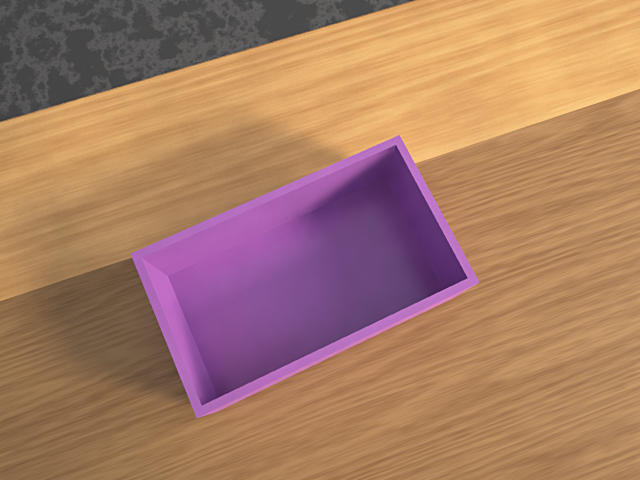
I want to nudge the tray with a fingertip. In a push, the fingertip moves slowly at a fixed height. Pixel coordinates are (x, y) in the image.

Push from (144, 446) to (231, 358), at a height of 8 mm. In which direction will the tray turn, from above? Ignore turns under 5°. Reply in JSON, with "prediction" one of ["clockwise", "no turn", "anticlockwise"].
{"prediction": "no turn"}
